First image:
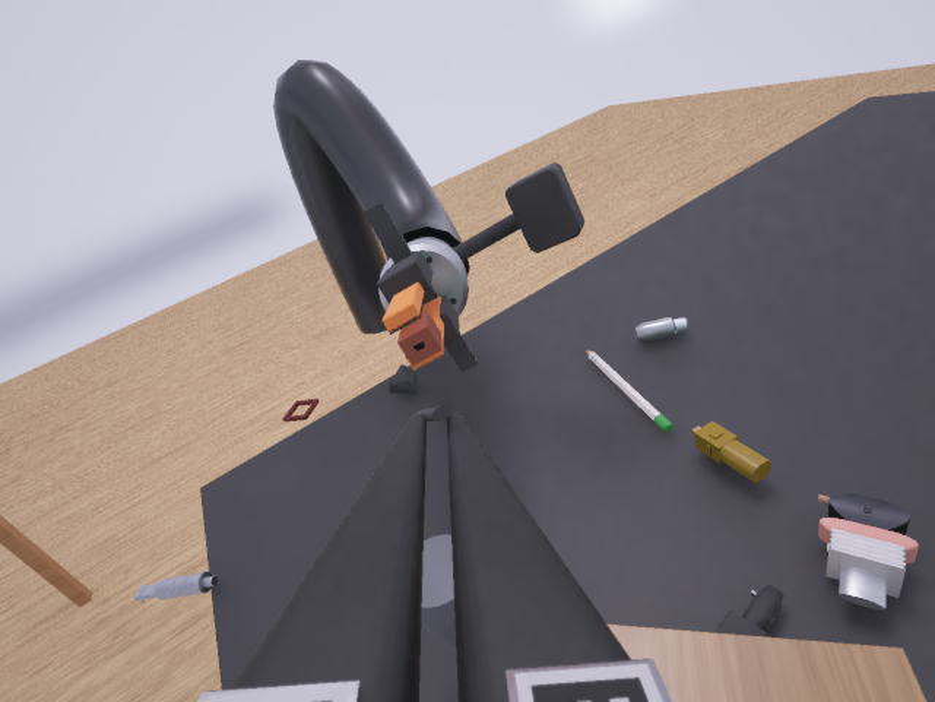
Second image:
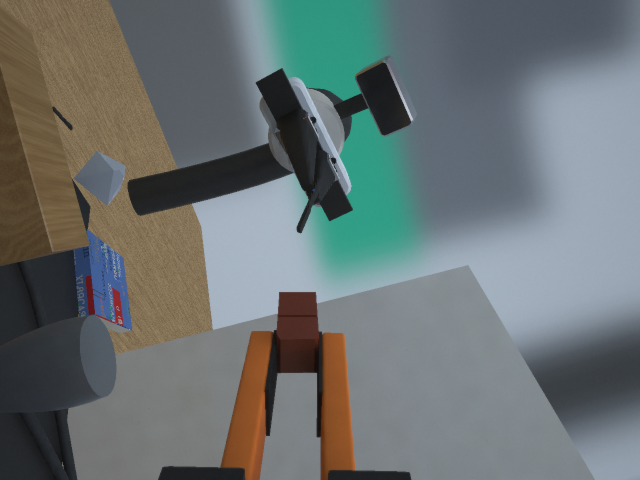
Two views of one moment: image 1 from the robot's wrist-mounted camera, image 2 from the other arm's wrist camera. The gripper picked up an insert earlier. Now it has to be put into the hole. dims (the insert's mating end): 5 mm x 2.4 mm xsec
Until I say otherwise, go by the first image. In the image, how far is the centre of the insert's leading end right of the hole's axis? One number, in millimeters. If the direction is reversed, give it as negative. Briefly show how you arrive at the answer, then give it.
Tip at x=417, y=416, hole at x=419, y=346
Gap along the axis ≈ 68.9 mm
Pushed straight in, it lands at x=422, y=343
Its miss has a component of 2.7 px right
Scale that way ≈ 2.19 px/mm
Offset = 2.7 / 2.19 = 1.2 mm
Answer: 1.2
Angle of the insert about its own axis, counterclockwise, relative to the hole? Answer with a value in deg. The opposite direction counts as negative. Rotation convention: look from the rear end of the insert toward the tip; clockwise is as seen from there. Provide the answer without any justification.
-3
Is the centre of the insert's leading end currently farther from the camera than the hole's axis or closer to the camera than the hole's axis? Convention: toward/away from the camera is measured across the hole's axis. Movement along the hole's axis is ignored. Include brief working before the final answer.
The first image: tip at x=417, y=416, hole at x=419, y=346
The second image: tip at x=298, y=230, hole at x=297, y=310
Let g be the gap along the axis, d the offset away from the first image's camera, and s the offset to the right in the first image
s ≈ 1.3 mm
In the first image it looks 22.8 mm out along the axis: 0.35 g + 0.94 d - 0.01 s = 22.8
In the second image it looks 40.0 mm out along the axis: 0.56 g - 0.48 d + 0.68 s = 40.0
Solving: g = 68.7 mm, d = -1.3 mm
Answer: closer
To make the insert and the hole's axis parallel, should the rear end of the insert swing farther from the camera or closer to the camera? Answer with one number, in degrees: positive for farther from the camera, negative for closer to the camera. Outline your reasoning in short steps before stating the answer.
Tip at x=417, y=416
30 mm back along its center line: x=437, y=413
If it were straight, that would be at x=413, y=470
The difference has a component of 49.0 px closer to the camera
At about 3.22 px/mm, that's 49.0 / 3.22 = 15.2 mm
Its rear end leans asin(15.2 / 30) = 30° that way, so its tip points farther from the camera
Answer: 30
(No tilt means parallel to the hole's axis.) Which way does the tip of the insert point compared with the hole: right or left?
Left
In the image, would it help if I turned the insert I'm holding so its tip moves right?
Yes
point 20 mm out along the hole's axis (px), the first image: x=418, y=363
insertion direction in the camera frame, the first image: [-0.06, -0.36, 0.93]
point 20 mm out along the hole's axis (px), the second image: x=297, y=283
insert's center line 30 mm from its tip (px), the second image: x=315, y=190
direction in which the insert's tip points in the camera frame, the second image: [-0.29, 0.75, -0.59]
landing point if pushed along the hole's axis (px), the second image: x=298, y=306
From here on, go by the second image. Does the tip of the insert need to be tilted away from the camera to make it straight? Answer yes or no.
no
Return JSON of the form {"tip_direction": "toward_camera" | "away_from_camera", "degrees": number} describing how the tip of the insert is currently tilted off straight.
{"tip_direction": "away_from_camera", "degrees": 27}
